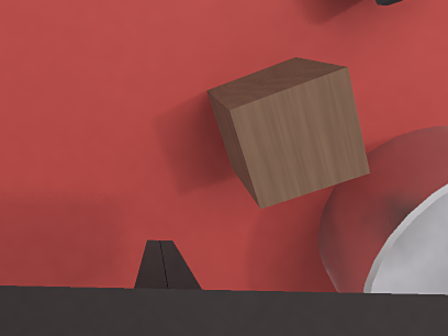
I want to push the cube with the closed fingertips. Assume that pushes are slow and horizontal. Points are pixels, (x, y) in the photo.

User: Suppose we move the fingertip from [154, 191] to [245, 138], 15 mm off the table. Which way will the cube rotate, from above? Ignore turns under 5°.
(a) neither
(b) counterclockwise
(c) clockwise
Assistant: a
